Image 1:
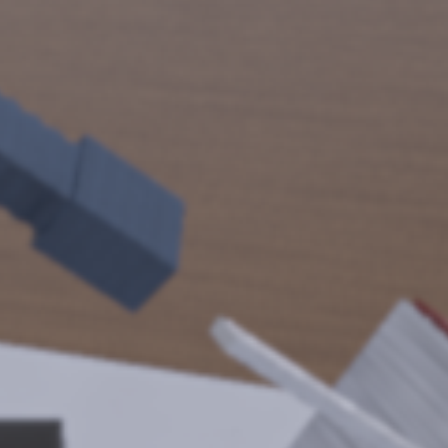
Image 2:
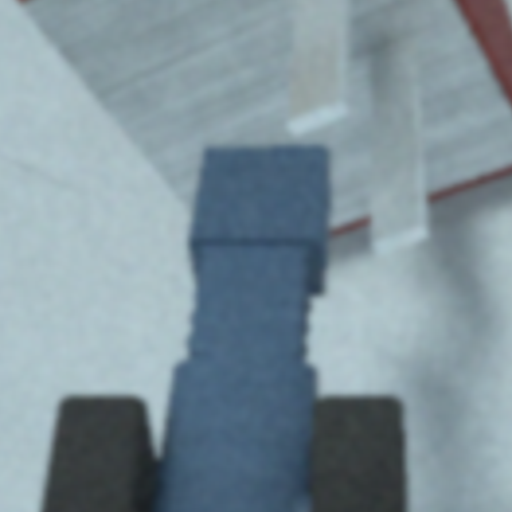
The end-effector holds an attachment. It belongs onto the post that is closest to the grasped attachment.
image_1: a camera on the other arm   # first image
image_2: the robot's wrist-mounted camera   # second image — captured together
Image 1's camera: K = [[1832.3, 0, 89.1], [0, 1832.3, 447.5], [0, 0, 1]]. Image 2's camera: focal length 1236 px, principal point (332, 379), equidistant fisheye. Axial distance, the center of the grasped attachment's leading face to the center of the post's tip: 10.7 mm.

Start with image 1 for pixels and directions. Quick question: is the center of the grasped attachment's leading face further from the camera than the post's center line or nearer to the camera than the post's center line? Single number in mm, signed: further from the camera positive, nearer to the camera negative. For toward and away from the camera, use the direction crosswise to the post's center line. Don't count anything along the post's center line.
4

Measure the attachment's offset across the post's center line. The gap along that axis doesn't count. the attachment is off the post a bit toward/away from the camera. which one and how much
away, 4 mm

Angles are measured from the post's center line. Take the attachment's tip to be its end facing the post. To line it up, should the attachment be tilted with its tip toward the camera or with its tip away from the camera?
Tilt it 2° with its tip away from the camera.

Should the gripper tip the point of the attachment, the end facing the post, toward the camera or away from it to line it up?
Away from it

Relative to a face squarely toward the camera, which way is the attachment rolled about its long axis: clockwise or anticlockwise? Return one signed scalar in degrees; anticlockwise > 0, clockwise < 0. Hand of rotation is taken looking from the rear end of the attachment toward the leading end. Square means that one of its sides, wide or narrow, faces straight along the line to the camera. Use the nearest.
-32

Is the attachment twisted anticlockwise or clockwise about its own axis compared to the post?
Clockwise

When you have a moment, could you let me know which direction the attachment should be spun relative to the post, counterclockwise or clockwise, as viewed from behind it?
Counterclockwise
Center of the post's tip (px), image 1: (223, 333)
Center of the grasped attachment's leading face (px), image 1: (160, 257)
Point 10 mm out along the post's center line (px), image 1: (159, 291)
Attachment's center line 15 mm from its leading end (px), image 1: (61, 191)
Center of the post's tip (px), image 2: (317, 118)
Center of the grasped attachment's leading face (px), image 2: (268, 172)
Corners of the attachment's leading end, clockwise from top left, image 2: (203, 144), (329, 143), (332, 200), (211, 201)
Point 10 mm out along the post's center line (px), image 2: (315, 171)
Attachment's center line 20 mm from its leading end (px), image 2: (253, 300)
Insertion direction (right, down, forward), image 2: [0.02, -0.78, 0.63]
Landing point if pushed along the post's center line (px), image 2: (273, 115)
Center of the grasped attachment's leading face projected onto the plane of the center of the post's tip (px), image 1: (227, 302)
